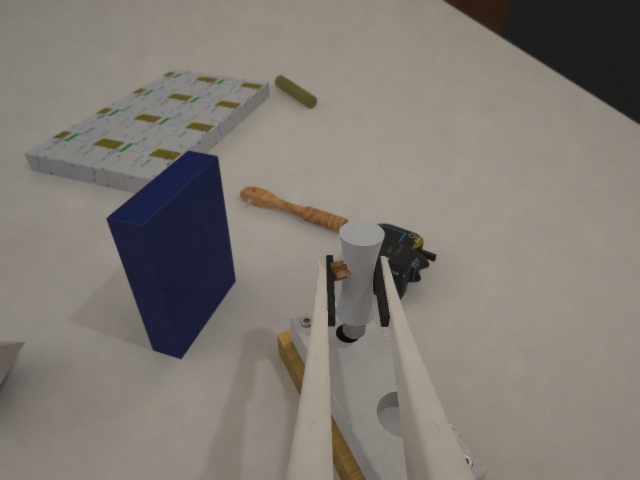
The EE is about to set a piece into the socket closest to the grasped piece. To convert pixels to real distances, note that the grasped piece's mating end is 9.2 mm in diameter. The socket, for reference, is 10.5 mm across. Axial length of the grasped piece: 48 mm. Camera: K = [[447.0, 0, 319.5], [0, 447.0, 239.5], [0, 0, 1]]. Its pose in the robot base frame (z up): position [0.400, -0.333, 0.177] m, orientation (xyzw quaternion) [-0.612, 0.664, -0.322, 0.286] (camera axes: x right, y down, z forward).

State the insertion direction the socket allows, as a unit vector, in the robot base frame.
[0.00, 0.00, -1.00]

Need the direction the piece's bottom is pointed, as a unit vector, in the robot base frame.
[-0.07, 0.01, -1.00]

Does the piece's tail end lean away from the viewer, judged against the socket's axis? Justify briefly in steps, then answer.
If it were straight, the piece would be seen about 40° from end-on
It's seen about 44° from end-on
Its tail end leans 44 - 40 = 4° away from the viewer, so its bottom points toward the viewer
=> Yes

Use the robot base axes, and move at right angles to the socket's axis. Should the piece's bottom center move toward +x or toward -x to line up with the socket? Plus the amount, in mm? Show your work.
Move to the right ≈ -2.3 mm, along [-0.21, -0.98, 0.00]
Move away from the viewer ≈ 4.8 mm, along [0.98, -0.21, 0.00]
x: -2.3 × -0.21 + 4.8 × 0.98 = 5.2 mm
=> +x, 5.2 mm

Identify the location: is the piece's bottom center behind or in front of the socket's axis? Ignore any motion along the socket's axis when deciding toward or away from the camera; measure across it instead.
In front

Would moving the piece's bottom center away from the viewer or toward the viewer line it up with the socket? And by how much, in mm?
Away, 4.8 mm

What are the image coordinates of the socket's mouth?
(348, 333)

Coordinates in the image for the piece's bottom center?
(353, 330)

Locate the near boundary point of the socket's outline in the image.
(347, 342)

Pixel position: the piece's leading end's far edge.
(354, 323)

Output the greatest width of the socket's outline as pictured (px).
25 px

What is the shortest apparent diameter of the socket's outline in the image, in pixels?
19 px

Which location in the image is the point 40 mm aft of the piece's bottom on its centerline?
(360, 251)

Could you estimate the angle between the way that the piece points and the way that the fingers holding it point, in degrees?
93°

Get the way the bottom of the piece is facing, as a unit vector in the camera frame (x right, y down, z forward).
[-0.01, 0.82, 0.57]

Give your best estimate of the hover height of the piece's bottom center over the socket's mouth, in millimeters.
7.7 mm

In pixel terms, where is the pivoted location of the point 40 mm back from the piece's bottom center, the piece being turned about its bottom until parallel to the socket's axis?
(361, 256)

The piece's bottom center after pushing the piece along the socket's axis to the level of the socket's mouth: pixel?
(352, 342)

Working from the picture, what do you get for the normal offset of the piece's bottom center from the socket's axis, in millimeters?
5.4 mm
